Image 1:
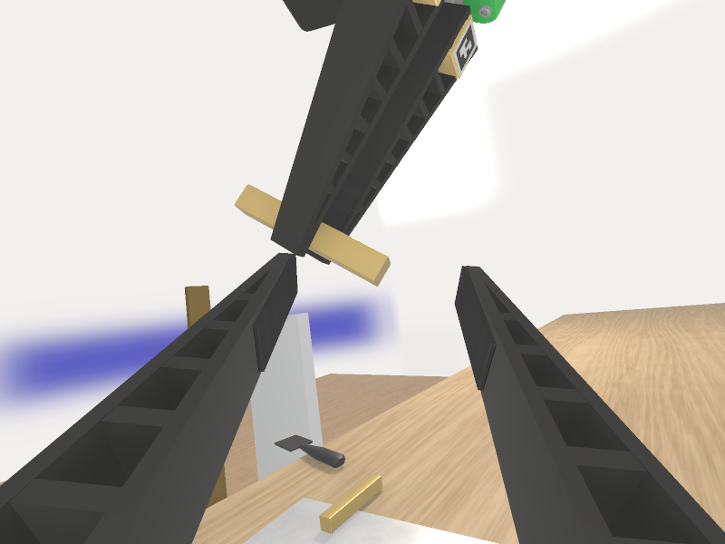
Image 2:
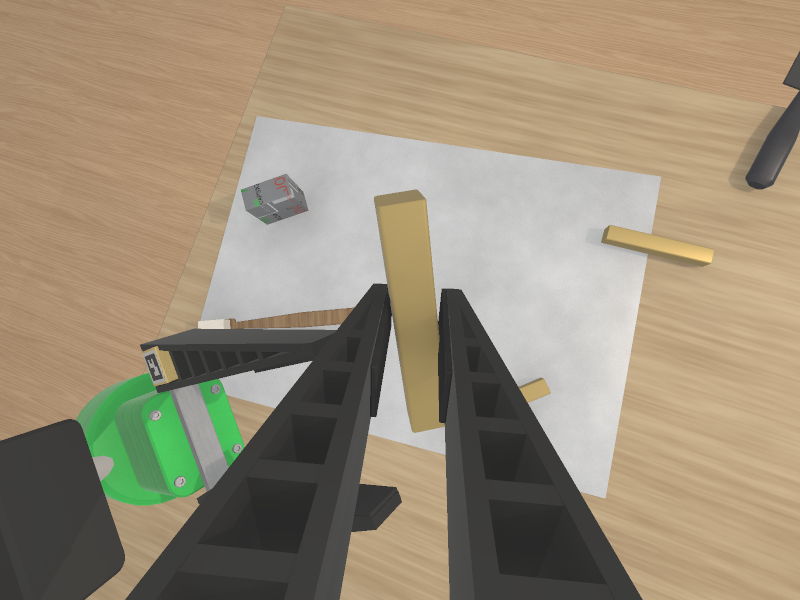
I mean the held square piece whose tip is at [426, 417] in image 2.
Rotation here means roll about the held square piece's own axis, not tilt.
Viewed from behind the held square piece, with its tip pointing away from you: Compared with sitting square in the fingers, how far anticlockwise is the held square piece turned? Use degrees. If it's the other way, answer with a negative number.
13

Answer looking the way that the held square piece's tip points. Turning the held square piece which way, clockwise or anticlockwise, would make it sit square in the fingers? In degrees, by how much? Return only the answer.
Clockwise, 13 degrees

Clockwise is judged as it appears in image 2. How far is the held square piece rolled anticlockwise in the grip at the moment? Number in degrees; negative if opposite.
13
